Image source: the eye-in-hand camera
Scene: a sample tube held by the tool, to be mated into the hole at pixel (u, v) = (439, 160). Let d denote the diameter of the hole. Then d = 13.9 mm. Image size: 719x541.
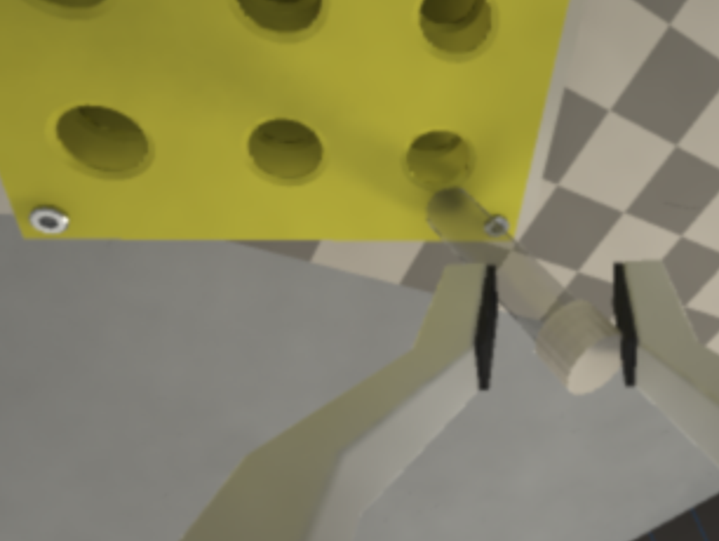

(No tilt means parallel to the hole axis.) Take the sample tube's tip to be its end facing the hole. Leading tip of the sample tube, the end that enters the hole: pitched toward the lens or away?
Toward the lens
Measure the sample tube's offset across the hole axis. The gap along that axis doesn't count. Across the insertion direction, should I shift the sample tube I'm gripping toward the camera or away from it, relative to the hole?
I should shift it toward the camera.
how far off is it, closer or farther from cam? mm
farther, 11.4 mm
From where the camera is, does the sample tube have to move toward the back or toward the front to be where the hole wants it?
front
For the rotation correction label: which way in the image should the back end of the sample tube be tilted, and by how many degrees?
Left, 19°
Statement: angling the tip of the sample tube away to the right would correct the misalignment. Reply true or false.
true
